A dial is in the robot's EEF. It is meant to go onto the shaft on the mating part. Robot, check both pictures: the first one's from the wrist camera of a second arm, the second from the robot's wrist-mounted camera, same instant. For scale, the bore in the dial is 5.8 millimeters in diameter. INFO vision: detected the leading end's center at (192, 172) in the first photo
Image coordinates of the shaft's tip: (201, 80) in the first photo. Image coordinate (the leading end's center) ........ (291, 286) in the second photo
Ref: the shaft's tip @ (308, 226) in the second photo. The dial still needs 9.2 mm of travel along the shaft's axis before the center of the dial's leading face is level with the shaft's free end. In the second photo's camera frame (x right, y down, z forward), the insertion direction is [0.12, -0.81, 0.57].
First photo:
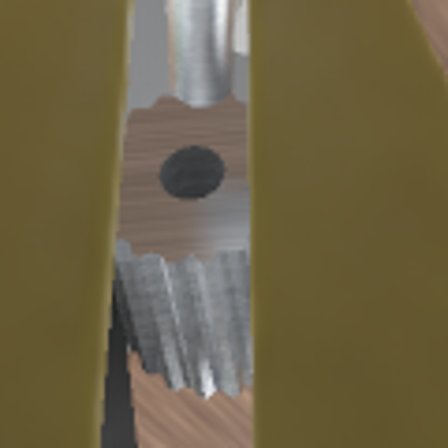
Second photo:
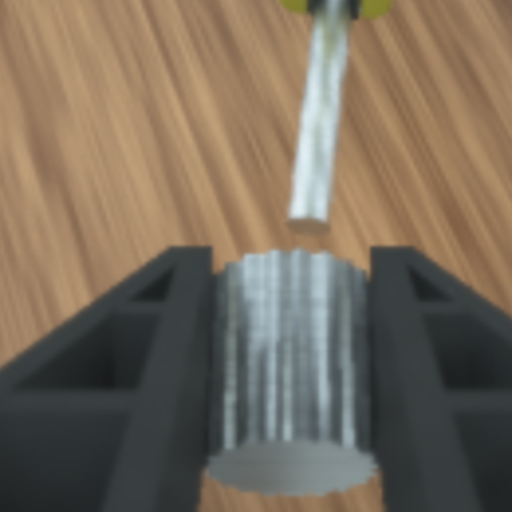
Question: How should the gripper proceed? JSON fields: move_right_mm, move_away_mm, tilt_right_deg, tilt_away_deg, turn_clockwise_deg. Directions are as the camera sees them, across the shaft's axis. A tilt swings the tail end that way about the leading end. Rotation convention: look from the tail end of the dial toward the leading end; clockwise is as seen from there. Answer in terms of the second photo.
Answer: {"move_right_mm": 1.1, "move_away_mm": 2.8, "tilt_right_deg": -7, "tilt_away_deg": 2, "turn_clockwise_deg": 0}
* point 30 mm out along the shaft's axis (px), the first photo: (205, 276)
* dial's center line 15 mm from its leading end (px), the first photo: (213, 272)
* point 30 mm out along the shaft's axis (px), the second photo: (277, 477)
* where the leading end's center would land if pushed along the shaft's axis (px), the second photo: (300, 215)
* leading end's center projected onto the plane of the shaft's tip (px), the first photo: (190, 107)

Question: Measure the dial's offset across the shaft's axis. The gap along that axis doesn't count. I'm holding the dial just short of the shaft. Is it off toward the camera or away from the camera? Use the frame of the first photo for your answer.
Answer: It's off toward the camera.
